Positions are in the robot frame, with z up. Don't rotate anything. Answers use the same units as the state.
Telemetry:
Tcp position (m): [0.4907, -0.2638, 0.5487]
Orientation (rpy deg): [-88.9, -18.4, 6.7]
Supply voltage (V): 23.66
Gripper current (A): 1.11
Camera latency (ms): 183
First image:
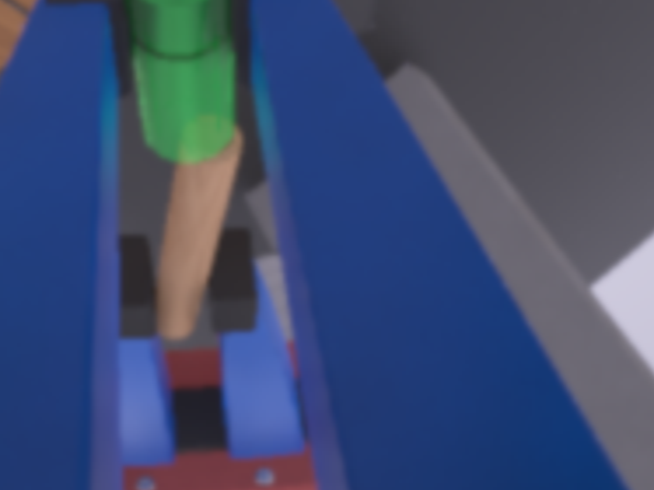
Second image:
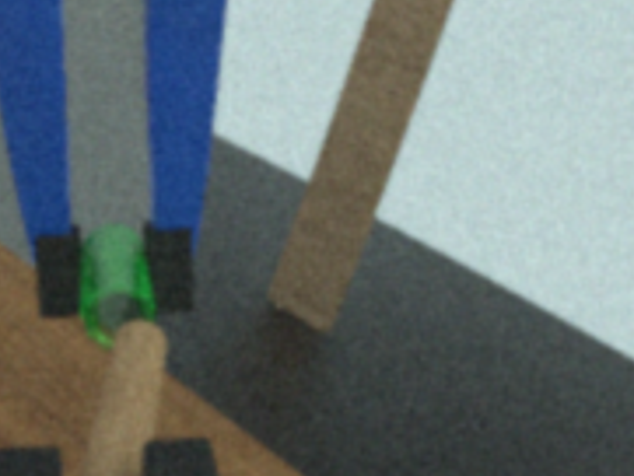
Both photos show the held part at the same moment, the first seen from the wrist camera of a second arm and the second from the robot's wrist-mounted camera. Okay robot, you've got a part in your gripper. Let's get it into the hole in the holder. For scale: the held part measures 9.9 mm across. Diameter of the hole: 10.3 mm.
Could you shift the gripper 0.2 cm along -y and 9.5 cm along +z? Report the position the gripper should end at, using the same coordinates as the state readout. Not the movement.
[0.4907, -0.2658, 0.6437]

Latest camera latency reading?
183 ms
